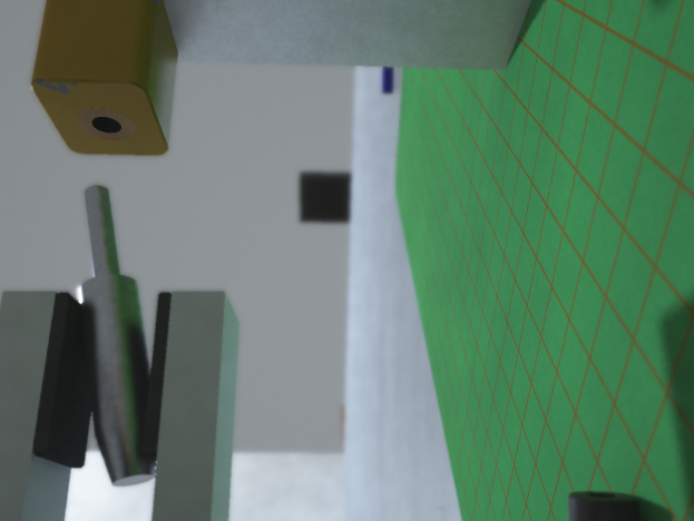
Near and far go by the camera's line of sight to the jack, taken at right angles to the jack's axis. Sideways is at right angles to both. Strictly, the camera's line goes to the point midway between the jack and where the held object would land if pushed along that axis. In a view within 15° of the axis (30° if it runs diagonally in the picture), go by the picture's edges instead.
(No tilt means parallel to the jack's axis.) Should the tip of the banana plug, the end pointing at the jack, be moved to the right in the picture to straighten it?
Yes

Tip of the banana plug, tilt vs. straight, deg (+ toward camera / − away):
-9°

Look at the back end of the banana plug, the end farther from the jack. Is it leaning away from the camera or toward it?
Toward it
